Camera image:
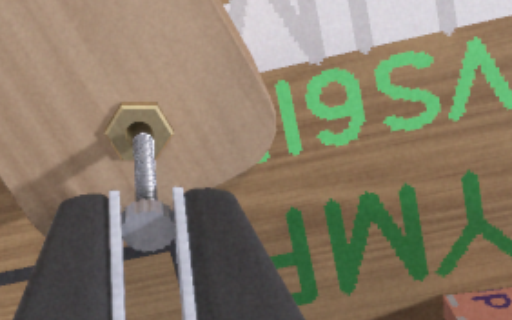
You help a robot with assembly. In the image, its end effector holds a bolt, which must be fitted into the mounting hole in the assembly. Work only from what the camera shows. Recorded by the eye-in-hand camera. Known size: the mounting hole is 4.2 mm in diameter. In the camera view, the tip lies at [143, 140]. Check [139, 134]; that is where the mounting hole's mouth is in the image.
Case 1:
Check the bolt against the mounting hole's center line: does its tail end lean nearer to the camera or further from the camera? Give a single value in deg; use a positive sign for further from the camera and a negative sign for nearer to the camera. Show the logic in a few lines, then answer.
If it were straight, the bolt would be seen about 24° from end-on
It's seen about 39° from end-on
Its tail end leans 39 - 24 = 15° further from the camera, so its tip points nearer to the camera
Answer: 15
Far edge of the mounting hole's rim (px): [139, 147]
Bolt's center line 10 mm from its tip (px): [145, 187]
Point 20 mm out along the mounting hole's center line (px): [142, 198]
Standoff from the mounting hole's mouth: 2.3 mm
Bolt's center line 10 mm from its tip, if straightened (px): [145, 171]
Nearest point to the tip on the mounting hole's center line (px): [139, 141]
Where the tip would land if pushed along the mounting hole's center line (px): [142, 134]
